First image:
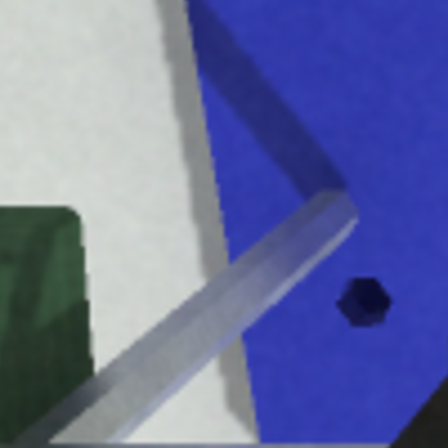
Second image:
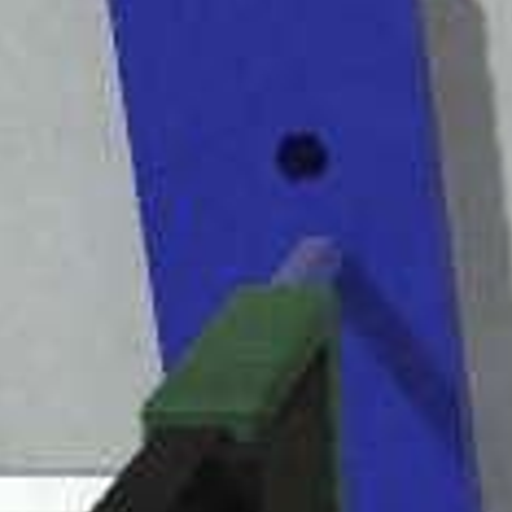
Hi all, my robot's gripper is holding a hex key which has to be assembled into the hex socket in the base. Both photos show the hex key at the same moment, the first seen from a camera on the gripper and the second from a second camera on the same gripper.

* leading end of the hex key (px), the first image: [335, 213]
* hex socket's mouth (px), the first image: [364, 302]
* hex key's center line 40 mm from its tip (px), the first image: [132, 387]
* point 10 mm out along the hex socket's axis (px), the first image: [324, 342]
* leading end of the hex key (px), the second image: [319, 256]
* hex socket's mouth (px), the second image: [301, 158]
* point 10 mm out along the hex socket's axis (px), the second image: [277, 185]
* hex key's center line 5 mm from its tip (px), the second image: [308, 272]
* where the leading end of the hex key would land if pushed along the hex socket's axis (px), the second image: [322, 252]
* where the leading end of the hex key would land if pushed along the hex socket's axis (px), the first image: [340, 208]
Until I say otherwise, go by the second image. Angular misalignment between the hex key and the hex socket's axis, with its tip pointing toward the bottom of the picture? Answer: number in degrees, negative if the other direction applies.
0
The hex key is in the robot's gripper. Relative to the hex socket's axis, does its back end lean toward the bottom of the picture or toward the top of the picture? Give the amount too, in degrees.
0°
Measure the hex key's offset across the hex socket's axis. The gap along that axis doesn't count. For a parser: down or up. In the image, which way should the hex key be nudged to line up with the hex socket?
up
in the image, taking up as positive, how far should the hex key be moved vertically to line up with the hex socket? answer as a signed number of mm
+6 mm
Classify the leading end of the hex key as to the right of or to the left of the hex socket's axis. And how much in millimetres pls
right, 1 mm
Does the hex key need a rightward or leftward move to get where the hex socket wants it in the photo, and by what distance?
Leftward, 1 mm
